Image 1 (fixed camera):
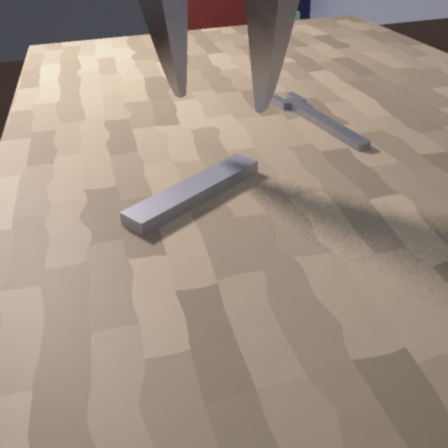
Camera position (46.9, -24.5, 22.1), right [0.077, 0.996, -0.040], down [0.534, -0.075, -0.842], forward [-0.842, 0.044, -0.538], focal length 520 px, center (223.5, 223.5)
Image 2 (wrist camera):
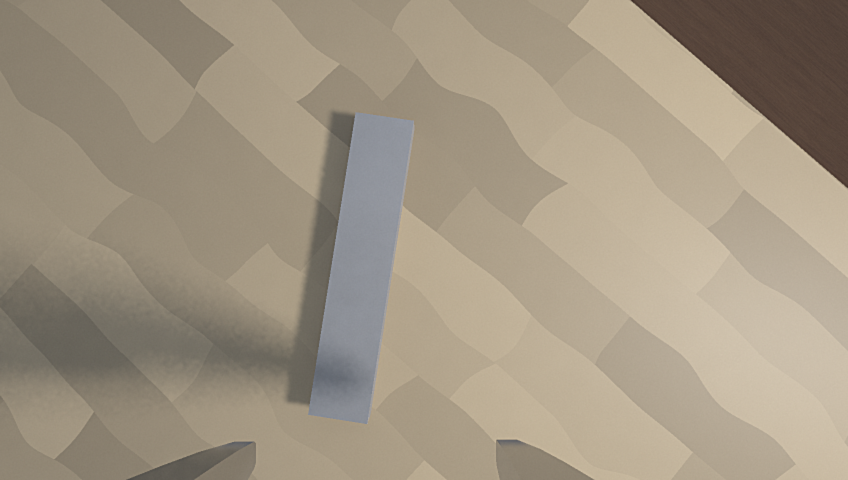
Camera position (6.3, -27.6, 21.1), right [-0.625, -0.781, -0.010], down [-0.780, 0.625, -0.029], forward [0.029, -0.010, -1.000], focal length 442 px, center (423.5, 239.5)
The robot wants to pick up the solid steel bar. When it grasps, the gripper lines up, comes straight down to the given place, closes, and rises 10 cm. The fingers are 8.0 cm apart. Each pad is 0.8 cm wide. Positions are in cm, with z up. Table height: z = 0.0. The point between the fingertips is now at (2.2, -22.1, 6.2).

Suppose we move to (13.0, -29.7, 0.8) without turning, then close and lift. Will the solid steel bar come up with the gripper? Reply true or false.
false

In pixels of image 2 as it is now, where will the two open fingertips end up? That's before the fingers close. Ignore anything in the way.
(286, 112) and (458, 109)

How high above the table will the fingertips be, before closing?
0.8 cm
